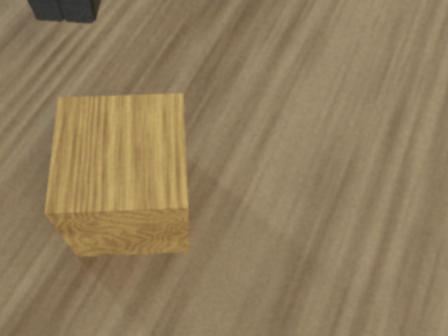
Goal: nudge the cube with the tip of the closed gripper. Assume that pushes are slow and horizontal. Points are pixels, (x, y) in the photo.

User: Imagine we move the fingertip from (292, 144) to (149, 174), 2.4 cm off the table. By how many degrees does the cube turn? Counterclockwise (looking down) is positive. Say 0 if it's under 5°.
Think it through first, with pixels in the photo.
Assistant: In the photo, it goes mostly left.
The center of mass is at (127, 179).
The push's line passes through the center of mass.
Pushing left, through the center of mass, slides it with almost no turn.
Answer: 0
